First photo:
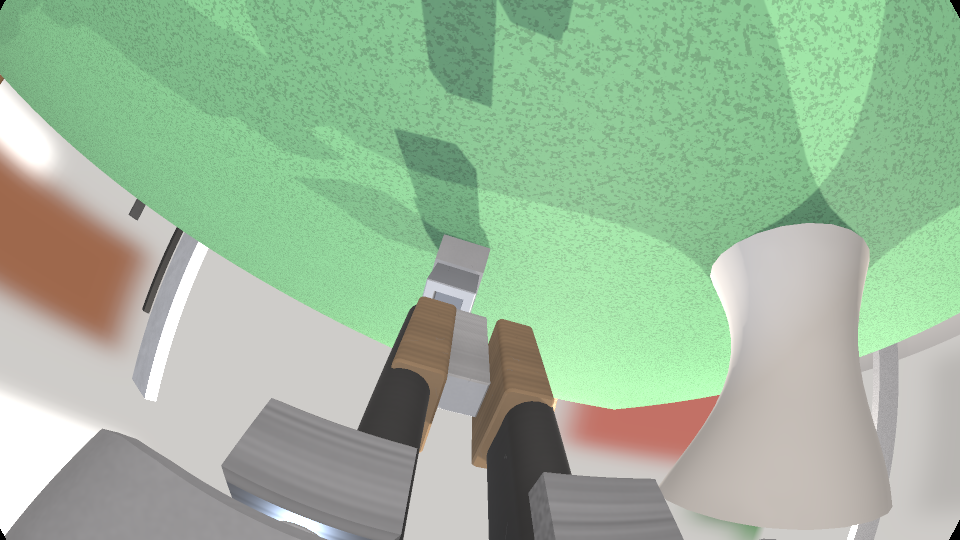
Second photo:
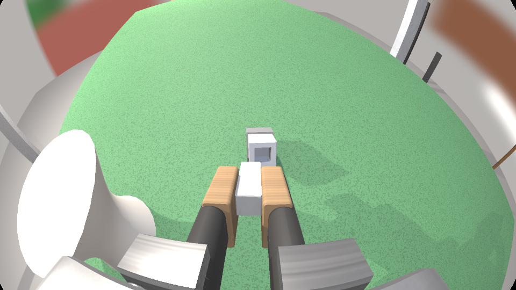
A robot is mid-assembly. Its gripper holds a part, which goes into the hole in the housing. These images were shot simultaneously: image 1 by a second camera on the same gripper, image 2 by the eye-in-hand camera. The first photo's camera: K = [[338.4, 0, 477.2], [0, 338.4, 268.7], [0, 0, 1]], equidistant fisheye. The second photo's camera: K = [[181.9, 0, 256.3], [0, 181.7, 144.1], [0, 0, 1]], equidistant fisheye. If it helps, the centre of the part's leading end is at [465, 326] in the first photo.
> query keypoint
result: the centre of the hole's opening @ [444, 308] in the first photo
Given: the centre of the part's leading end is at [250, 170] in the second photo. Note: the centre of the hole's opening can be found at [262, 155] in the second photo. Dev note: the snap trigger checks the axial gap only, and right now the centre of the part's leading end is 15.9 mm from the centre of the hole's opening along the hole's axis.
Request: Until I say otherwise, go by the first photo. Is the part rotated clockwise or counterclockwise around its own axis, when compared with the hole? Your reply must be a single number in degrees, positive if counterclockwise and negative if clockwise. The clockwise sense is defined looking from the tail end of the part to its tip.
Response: -1
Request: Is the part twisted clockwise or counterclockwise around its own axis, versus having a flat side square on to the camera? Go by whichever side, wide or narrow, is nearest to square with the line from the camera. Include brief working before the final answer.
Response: Across its tip, its midline runs from [450, 322] to [480, 330]
Square to the camera, that would run from [449, 325] to [480, 327]
So it's rolled about 13° clockwise
So: clockwise
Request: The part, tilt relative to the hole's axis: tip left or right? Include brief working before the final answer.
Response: Tip at [465, 326]
30 mm back along its center line: [461, 380]
If it were straight, that would be at [454, 378]
The difference has a component of 7.6 px right
At about 4.01 px/mm, that's 7.6 / 4.01 = 1.9 mm
Its tail end leans asin(1.9 / 30) = 4° that way, so its tip points left
So: left
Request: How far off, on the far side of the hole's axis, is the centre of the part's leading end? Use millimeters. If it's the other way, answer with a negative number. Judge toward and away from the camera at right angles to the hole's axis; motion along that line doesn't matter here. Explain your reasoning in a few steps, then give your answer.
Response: The first photo: tip at [465, 326], hole at [444, 308]
The second photo: tip at [250, 170], hole at [262, 155]
Let g be the gap along the axis, d the offset away from the first photo's camera, and s the offset to the right in the first photo
s ≈ 8.7 mm
In the first photo it looks 3.1 mm out along the axis: 0.41 g + 0.91 d - 0.08 s = 3.1
In the second photo it looks 6.6 mm out along the axis: 0.36 g - 0.9 d - 0.23 s = 6.6
Solving: g = 16.1 mm, d = -3.1 mm
So: -3.1
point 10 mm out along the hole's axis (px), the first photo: [440, 319]
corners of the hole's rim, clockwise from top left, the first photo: [434, 290], [463, 299], [455, 326], [426, 317]
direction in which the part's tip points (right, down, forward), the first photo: [0.00, -0.29, 0.96]
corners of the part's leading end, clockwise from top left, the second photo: [242, 162], [259, 162], [259, 177], [242, 177]
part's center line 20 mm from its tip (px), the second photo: [249, 186]
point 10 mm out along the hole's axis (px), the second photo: [264, 161]
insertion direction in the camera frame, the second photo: [-0.06, -0.29, 0.95]
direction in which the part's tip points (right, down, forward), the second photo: [0.00, -0.29, 0.96]
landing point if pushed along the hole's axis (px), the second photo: [250, 160]
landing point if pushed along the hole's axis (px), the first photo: [469, 308]
